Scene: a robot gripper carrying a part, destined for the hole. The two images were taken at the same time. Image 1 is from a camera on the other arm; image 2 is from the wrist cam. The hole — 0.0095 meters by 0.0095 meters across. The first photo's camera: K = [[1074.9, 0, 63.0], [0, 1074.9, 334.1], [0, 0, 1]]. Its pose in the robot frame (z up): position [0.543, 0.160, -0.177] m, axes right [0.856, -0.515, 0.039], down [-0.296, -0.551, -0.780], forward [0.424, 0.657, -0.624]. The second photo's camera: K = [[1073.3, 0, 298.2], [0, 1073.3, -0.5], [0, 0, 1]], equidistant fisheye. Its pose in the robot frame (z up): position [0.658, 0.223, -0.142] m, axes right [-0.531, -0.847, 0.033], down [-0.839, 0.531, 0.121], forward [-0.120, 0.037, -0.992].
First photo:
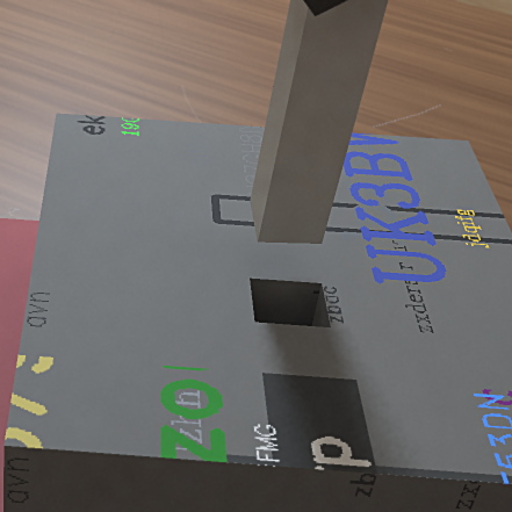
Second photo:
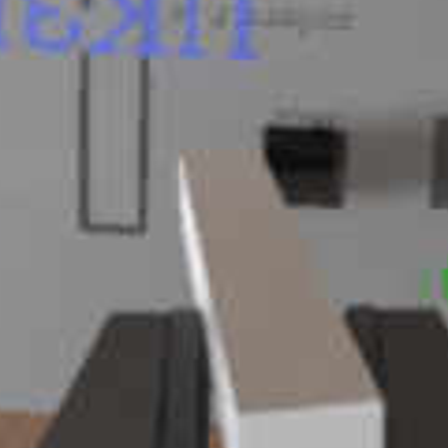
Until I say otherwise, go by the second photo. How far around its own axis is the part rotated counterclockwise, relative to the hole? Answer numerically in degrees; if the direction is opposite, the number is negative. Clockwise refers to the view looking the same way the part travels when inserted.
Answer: 4
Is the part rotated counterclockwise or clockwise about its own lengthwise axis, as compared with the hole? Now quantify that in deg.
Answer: 4° counterclockwise
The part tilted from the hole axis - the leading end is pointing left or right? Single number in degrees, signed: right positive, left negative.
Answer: -7
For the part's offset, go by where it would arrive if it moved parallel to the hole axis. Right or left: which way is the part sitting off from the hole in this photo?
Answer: left
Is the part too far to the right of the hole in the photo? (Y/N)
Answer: N
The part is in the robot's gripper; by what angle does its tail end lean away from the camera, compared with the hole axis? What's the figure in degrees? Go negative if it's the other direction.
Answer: 0
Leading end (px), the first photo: [285, 222]
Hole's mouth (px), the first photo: [289, 302]
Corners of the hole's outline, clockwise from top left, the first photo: [249, 278], [321, 283], [330, 327], [254, 322]
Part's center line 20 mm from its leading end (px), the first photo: [315, 91]
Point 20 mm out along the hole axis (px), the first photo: [318, 164]
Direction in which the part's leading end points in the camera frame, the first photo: [-0.03, 0.69, 0.72]
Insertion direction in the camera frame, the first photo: [-0.04, 0.78, 0.62]
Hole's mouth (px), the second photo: [304, 167]
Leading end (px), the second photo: [219, 185]
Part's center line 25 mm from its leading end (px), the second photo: [246, 271]
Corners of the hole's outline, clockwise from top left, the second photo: [264, 125], [349, 128], [344, 208], [260, 205]
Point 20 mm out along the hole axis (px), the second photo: [312, 225]
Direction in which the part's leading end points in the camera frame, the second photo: [-0.16, -0.12, 0.98]
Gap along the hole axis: 6.2 mm
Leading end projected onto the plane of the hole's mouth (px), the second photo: [221, 169]
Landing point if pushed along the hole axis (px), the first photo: [277, 260]
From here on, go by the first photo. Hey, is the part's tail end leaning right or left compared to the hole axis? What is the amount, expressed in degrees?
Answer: 2° right
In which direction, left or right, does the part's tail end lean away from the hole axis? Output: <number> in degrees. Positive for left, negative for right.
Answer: -2
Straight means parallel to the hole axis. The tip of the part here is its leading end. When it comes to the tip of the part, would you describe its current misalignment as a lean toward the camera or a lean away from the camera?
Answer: Away
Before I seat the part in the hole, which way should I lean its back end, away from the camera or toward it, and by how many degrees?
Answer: Away from the camera, by 7 degrees.
